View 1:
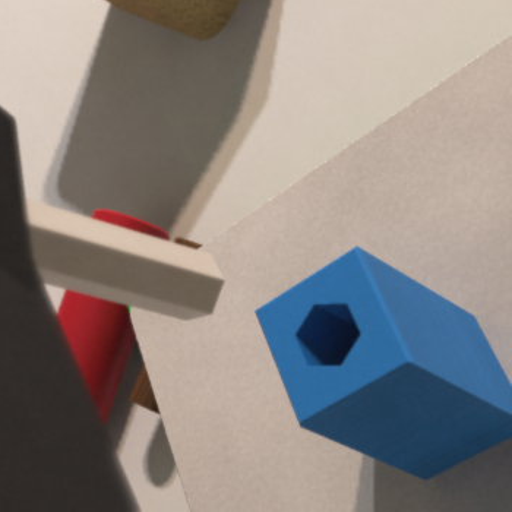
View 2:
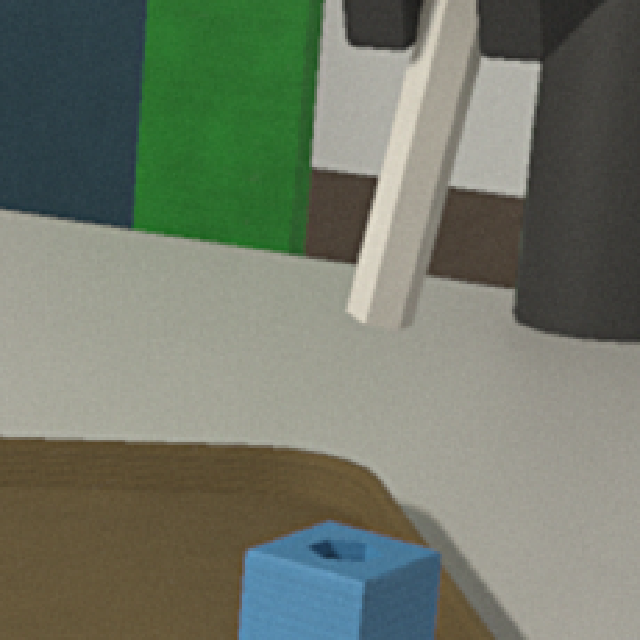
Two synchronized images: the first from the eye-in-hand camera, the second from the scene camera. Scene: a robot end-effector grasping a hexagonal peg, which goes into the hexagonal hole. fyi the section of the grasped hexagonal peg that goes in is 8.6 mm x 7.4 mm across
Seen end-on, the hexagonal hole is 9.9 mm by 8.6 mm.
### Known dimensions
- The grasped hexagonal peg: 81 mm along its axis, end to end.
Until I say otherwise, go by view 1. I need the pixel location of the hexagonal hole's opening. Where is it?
[327, 334]

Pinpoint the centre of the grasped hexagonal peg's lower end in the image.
[198, 287]

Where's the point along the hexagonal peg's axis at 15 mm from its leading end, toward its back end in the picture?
[101, 260]

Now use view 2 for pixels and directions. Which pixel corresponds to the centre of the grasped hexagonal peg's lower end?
[379, 318]

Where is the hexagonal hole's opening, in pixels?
[345, 550]

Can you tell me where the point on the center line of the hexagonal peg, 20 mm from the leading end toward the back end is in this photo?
[417, 168]

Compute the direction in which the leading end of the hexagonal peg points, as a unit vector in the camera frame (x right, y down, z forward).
[-0.21, 0.93, 0.30]

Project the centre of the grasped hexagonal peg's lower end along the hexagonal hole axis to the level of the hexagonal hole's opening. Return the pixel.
[359, 544]

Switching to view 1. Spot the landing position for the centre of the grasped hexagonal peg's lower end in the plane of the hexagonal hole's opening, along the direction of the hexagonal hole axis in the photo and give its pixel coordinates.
[336, 356]

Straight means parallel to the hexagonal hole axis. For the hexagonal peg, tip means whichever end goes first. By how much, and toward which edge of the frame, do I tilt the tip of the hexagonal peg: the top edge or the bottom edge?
8° toward the bottom edge

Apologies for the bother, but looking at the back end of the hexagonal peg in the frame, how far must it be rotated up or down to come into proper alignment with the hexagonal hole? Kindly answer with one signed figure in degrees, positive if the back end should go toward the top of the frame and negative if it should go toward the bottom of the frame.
+8°

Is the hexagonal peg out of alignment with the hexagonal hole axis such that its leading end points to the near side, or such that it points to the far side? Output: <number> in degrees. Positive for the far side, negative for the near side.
-6

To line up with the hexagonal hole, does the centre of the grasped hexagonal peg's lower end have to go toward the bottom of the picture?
no

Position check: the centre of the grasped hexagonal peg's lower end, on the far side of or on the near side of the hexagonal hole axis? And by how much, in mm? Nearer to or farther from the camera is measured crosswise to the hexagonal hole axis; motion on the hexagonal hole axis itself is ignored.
2.8 mm to the near side

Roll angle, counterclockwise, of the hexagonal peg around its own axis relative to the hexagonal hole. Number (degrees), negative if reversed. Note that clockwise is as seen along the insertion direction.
7

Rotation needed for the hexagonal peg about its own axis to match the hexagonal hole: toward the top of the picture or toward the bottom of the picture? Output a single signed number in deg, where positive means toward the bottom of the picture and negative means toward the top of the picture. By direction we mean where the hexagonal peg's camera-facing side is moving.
7
